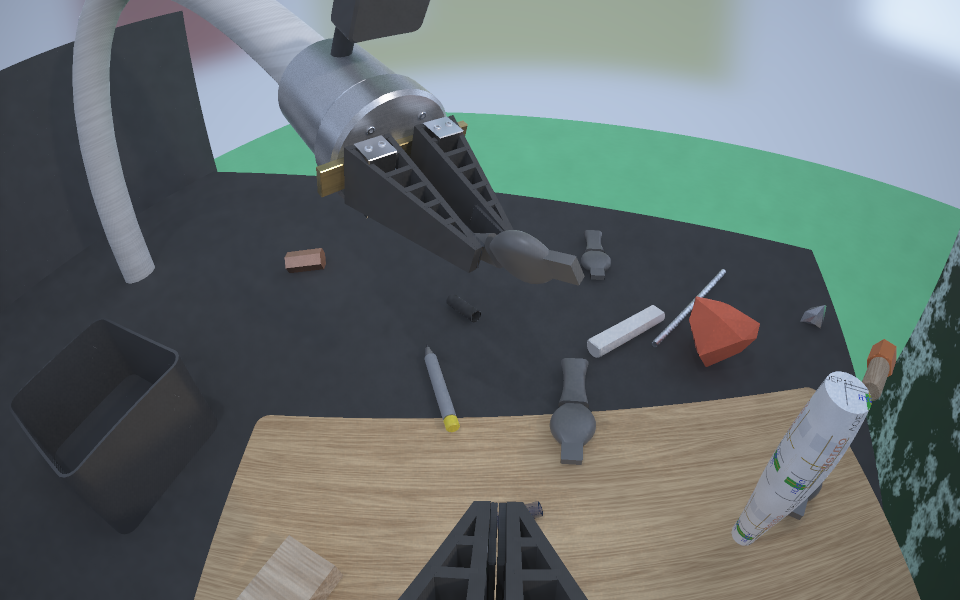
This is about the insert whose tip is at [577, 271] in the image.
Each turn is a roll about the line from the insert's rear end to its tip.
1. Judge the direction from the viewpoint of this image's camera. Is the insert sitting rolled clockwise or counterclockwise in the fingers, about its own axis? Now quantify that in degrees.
24° counterclockwise

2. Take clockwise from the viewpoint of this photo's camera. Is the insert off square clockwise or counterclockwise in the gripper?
Counterclockwise
